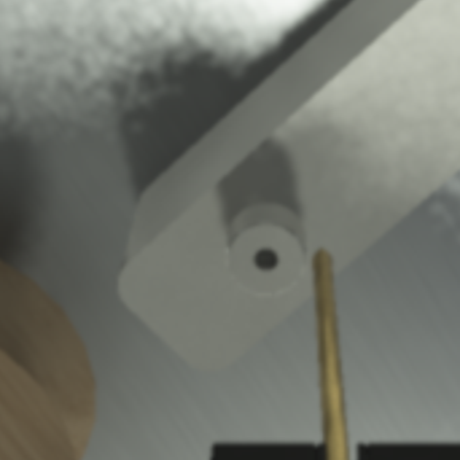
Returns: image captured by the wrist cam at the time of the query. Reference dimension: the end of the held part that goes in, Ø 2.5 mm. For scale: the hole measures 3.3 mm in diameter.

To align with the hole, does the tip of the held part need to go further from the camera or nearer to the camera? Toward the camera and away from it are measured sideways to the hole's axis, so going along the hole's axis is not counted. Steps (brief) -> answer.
Tip at (321, 248), hole at (266, 259)
Gap along the axis ≈ 10.8 mm
Pushed straight in, it lands at (319, 220)
Its miss has a component of 38.4 px nearer to the camera
Scale that way ≈ 6.91 px/mm
Offset = 38.4 / 6.91 = 5.6 mm
So: further

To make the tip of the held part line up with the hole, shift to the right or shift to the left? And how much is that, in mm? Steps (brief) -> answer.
Tip at (321, 248), hole at (266, 259)
Gap along the axis ≈ 10.8 mm
Pushed straight in, it lands at (319, 220)
Its miss has a component of 53.8 px to the right
Scale that way ≈ 7.38 px/mm
Offset = 53.8 / 7.38 = 7.3 mm
So: left, 7.3 mm
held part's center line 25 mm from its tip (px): (327, 329)
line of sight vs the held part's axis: 21°
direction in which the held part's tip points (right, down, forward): [-0.01, -0.37, 0.93]
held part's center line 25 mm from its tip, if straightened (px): (327, 329)
